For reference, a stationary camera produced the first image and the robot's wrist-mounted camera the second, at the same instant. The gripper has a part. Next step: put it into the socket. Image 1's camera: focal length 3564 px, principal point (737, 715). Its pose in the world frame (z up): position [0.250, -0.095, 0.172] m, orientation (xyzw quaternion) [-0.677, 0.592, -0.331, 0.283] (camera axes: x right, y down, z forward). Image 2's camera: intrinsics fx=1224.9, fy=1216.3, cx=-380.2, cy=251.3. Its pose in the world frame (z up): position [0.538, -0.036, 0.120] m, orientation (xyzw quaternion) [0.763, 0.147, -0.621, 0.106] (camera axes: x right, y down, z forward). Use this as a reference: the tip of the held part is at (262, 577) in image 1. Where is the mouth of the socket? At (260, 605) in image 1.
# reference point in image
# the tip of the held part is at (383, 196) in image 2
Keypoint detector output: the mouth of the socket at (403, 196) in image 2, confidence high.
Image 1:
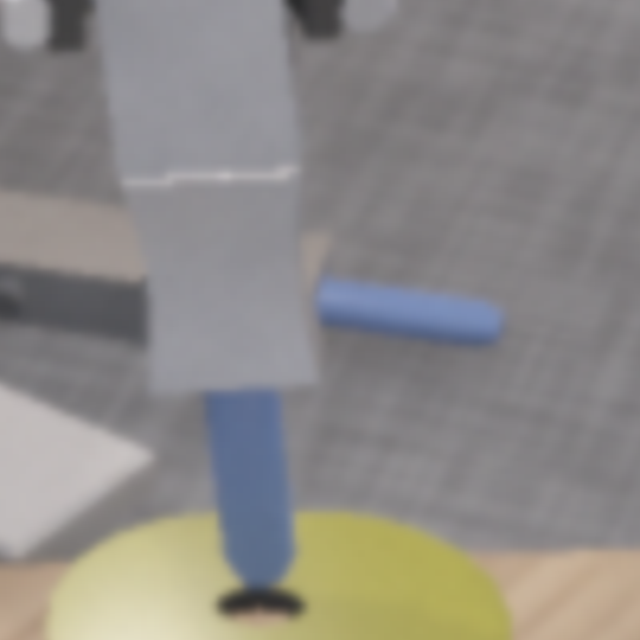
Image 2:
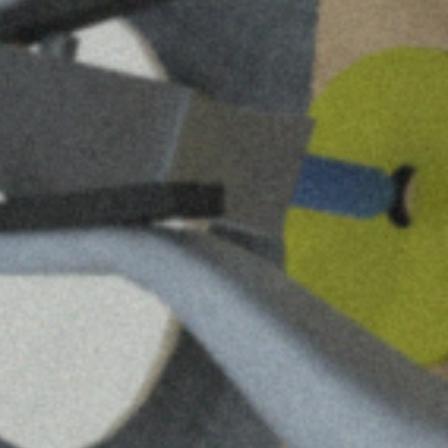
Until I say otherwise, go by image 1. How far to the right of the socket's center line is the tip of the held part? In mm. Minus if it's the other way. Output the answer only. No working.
0.1
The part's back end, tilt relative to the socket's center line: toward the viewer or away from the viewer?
away
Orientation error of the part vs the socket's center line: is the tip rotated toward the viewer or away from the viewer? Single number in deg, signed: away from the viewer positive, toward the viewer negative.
-9
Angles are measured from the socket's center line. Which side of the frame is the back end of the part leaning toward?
Left
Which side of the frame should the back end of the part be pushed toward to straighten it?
Right
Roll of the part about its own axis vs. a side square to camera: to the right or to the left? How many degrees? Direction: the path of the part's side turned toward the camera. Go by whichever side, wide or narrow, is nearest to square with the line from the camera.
Can't tell exactly from this view: somewhere between 13 deg left and 21 deg right. I'd look again from closer, or from another side.
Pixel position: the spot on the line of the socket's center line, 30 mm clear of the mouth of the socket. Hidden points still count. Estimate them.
(274, 227)
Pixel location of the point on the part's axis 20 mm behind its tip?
(230, 306)
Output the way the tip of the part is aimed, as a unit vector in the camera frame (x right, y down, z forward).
[0.04, 0.86, 0.50]
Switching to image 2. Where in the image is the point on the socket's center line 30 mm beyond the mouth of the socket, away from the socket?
(122, 186)
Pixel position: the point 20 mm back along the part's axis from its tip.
(229, 165)
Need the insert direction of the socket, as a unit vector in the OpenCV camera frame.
[0.98, 0.02, 0.21]
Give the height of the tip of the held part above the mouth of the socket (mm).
2.3 mm
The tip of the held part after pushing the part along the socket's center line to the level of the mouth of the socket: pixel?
(404, 197)
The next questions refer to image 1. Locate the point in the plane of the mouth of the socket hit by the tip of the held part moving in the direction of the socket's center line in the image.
(261, 604)
